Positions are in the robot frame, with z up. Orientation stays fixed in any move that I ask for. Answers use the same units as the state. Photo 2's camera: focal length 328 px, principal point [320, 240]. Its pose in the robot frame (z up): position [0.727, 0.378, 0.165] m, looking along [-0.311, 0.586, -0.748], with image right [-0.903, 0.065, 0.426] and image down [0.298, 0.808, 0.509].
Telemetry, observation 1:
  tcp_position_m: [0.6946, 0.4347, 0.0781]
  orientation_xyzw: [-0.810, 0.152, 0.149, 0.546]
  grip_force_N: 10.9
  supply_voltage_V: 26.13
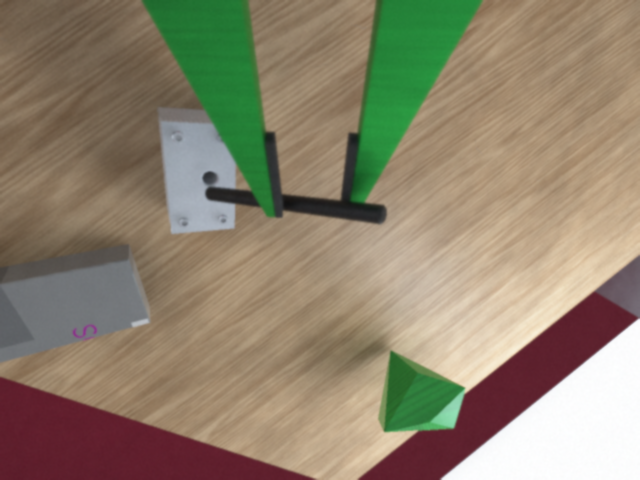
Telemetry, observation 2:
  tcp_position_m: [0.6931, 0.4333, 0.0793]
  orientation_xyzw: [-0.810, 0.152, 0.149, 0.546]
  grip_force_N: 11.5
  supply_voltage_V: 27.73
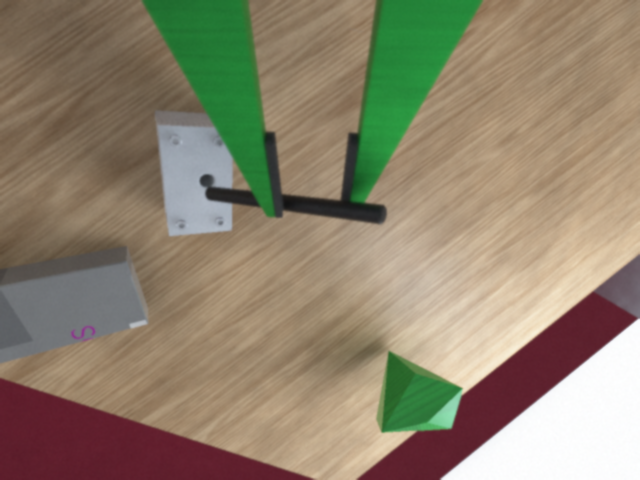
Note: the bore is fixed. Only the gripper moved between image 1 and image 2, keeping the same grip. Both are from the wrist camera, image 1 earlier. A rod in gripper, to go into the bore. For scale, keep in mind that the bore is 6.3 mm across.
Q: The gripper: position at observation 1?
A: [0.6946, 0.4347, 0.0781]
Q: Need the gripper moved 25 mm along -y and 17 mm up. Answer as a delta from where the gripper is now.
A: [0.0000, -0.0250, 0.0170]
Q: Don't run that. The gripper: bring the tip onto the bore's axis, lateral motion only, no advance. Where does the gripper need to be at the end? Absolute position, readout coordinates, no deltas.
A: [0.6920, 0.4348, 0.0793]
